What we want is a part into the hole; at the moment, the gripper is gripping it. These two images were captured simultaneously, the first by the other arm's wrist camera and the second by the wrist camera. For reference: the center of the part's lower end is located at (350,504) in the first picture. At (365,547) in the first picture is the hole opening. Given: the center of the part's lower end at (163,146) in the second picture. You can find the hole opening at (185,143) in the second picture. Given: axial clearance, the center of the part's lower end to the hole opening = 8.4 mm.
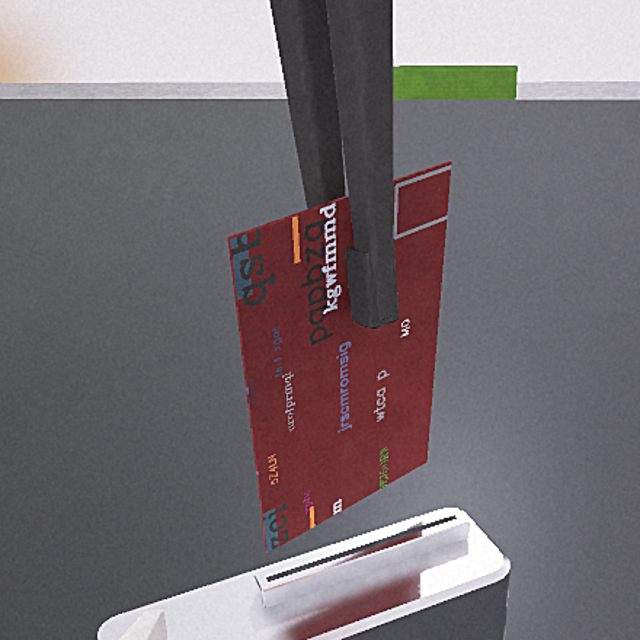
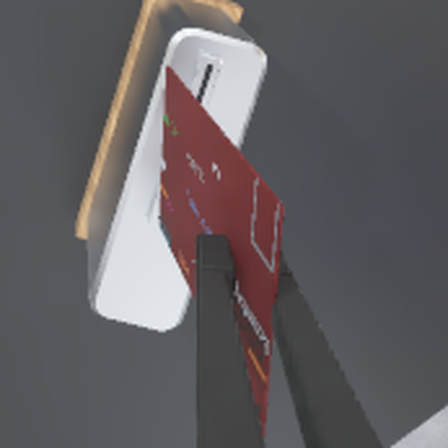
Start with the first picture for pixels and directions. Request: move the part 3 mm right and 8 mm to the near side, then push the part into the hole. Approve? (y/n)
No. Swing the part's tail end 2.8° left and 8.0° to the far side, pivoting on its leading end. Twist it 14.8° clockwise, as seen from its tail end. Then make that move, and push it straight in.
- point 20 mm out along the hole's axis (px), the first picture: (361,487)
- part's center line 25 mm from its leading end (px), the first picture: (350,434)
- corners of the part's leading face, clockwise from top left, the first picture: (270,549), (421,463), (423,464), (272,551)
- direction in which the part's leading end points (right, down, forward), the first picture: [-0.03, 0.70, 0.71]
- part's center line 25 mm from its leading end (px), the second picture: (186,184)
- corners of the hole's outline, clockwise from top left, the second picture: (207,64), (213,66), (164,218), (158,217)
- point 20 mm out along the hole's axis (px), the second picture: (195,168)
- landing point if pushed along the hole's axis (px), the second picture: (160,136)
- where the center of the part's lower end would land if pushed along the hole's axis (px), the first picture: (352,528)
